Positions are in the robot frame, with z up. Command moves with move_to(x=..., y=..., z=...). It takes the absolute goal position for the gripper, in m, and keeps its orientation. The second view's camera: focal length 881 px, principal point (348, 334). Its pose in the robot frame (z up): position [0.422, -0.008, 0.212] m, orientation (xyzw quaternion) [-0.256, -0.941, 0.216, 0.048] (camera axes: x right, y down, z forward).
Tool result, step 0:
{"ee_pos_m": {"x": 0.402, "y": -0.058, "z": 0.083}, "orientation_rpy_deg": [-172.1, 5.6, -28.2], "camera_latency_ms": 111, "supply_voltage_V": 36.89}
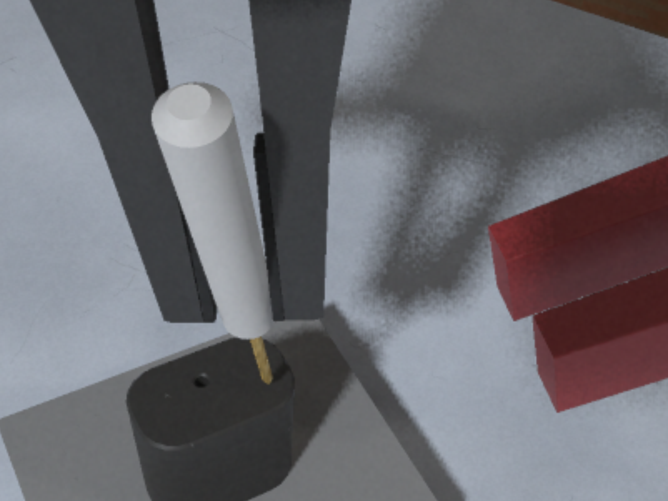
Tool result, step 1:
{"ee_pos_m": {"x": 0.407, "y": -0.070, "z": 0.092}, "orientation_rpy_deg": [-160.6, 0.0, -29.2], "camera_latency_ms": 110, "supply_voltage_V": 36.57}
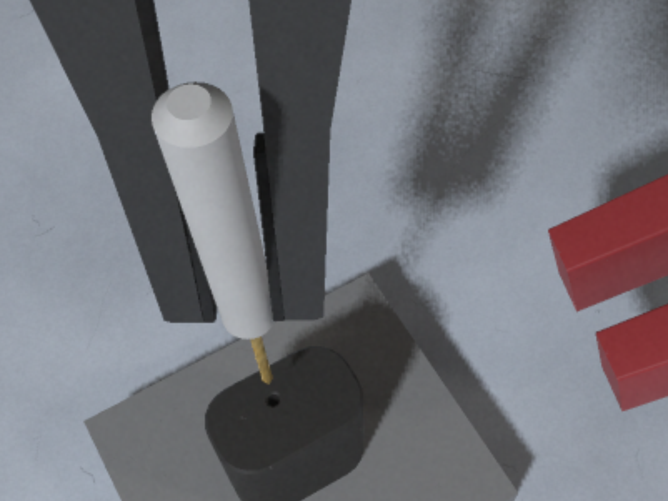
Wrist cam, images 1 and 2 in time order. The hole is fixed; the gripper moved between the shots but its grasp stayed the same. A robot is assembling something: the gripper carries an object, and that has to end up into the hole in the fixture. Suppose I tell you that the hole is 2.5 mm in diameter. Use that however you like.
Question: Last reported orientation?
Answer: [-160.6, 0.0, -29.2]
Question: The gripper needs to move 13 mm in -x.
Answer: move_to(x=0.394, y=-0.070, z=0.092)
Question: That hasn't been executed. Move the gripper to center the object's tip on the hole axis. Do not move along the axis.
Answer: move_to(x=0.407, y=-0.070, z=0.092)
